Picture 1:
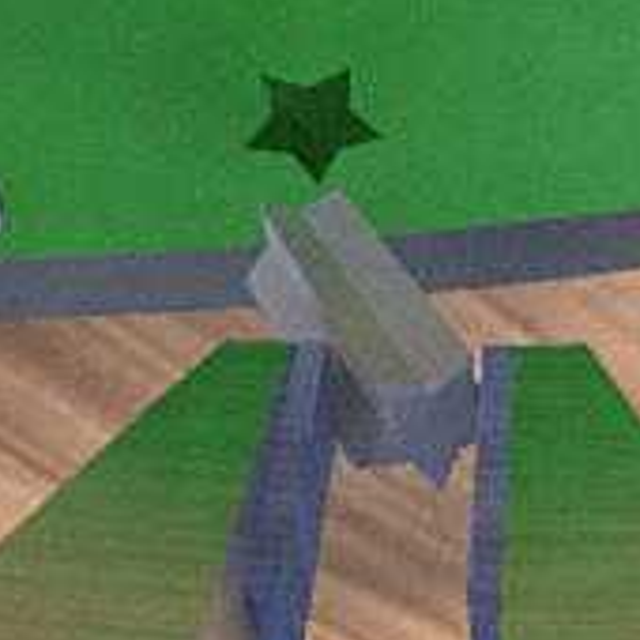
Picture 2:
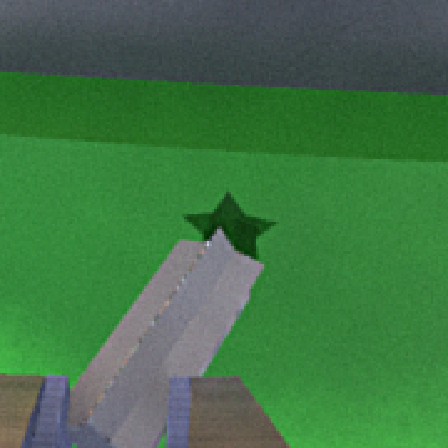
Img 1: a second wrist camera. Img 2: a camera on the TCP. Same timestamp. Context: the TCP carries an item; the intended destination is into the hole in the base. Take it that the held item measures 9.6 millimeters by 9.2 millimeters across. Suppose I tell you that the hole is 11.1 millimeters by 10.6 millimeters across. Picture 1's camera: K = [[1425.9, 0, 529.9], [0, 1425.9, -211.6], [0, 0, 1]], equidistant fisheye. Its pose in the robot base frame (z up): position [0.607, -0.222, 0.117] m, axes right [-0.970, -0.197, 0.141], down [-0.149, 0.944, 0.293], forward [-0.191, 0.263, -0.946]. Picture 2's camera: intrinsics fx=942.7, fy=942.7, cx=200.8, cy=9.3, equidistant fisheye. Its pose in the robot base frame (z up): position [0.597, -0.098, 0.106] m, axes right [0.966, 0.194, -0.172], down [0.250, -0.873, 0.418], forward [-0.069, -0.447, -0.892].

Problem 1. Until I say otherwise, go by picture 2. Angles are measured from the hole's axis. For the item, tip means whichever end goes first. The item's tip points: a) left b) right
b
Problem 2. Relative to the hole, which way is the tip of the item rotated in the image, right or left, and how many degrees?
Right, 15 degrees
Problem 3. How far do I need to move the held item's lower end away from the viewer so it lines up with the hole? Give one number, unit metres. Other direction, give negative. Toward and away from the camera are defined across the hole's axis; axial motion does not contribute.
0.0042
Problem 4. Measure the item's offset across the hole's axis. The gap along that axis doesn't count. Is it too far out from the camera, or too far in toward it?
Too far in toward the camera, 4.2 mm.
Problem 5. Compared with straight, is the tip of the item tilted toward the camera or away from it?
The tip is tilted 10° toward the camera.
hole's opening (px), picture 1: (311, 123)
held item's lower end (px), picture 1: (304, 243)
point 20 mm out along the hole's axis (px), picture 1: (313, 277)
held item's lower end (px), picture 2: (223, 260)
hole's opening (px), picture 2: (229, 231)
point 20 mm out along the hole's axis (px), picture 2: (199, 354)
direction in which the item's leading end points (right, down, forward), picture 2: [0.45, -0.49, 0.75]
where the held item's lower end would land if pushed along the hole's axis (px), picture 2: (237, 203)
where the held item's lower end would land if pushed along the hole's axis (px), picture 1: (304, 169)
